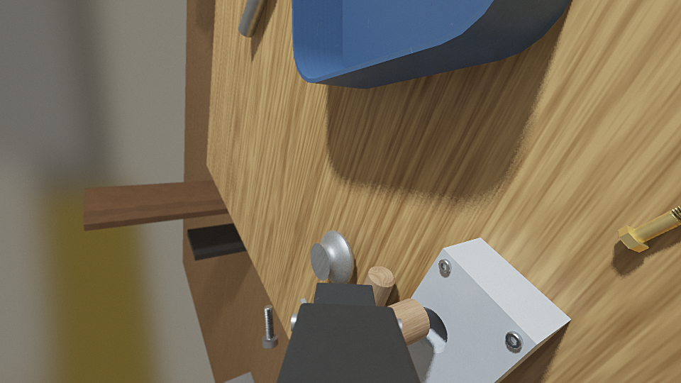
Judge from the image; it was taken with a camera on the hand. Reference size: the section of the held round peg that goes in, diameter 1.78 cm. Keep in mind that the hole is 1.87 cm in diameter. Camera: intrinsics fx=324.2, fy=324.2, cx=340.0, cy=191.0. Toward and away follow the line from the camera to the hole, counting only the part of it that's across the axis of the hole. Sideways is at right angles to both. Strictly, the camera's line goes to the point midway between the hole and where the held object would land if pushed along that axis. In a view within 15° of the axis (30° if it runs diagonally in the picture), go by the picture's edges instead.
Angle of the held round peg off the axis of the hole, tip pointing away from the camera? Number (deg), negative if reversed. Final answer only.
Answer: -1
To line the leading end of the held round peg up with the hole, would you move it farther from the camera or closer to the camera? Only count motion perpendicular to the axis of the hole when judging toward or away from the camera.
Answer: Farther
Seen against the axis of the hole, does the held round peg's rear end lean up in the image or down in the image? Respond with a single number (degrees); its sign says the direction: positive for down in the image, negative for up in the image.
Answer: 0
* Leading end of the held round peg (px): x=417, y=316
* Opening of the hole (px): x=429, y=329
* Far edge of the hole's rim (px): x=417, y=334
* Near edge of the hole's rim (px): x=441, y=324
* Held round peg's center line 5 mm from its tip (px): x=409, y=320
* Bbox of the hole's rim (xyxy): [414, 309, 445, 350]
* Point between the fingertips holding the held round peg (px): x=341, y=341
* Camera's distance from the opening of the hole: 17.4 cm
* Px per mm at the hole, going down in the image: 2.3
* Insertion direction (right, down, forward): [0.82, -0.09, 0.56]
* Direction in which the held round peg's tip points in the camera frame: [0.83, -0.10, 0.55]
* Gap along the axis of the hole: 9 mm
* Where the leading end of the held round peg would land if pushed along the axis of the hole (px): x=429, y=311
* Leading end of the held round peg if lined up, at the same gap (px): x=417, y=335
